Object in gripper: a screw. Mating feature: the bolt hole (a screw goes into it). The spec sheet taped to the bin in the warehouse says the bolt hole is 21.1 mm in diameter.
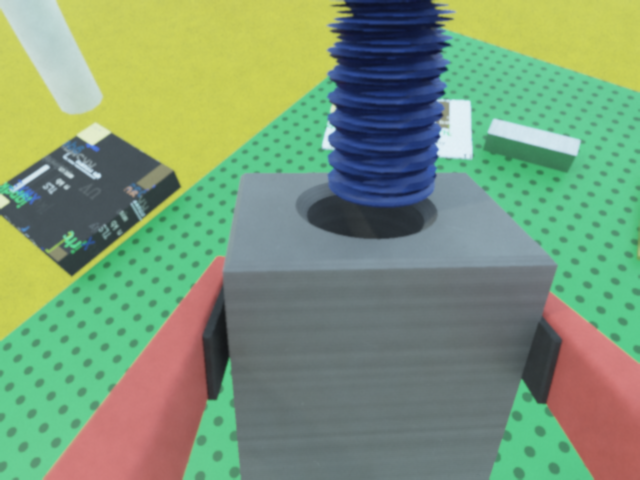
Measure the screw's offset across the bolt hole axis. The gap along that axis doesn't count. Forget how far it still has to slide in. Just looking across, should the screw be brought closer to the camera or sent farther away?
closer
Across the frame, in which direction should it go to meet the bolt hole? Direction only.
left
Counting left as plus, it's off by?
-2 mm
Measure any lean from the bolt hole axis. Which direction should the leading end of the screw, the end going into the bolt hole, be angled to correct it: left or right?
left
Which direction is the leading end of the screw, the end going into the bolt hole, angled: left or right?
right
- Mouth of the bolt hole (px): (365, 205)
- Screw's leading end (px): (380, 186)
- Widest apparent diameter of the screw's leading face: 99 px
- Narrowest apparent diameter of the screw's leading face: 38 px
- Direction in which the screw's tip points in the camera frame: [0.01, 0.87, 0.49]
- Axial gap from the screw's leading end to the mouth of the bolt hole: 2 mm
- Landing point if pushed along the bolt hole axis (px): (379, 196)
